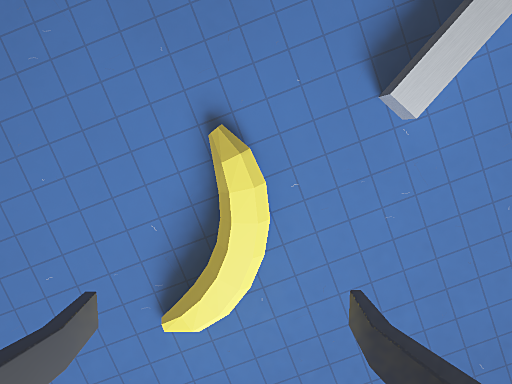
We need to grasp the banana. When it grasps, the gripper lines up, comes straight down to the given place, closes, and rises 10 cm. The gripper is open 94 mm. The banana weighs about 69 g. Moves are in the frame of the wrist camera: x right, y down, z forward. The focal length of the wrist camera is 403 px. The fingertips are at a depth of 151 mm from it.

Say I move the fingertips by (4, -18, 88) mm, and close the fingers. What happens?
The fingers miss it, and close on air.

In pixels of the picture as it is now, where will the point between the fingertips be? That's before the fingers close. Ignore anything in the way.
(242, 235)

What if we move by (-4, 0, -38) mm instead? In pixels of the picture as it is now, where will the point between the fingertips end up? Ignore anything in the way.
(198, 349)

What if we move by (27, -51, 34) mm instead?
(288, 175)

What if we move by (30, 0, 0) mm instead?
(303, 309)

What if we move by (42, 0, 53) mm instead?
(314, 278)

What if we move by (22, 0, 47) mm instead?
(275, 281)

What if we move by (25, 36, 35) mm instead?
(284, 364)

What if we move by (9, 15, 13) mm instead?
(248, 337)
